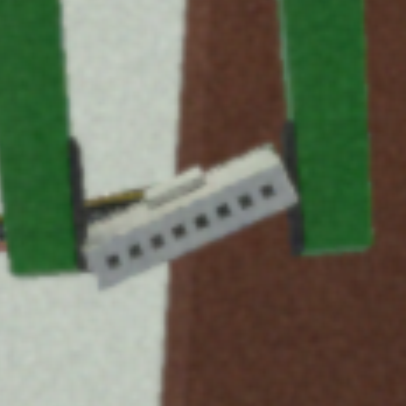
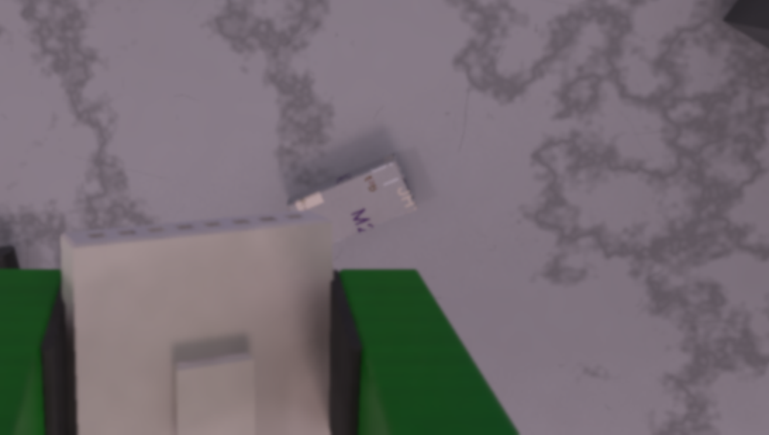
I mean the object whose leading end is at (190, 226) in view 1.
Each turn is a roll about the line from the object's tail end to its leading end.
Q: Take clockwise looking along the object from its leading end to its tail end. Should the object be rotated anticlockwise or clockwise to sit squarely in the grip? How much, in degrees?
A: 20° clockwise
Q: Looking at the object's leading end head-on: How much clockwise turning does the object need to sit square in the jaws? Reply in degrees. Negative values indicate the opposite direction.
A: 20
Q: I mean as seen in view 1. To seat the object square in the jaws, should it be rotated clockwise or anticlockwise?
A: Clockwise
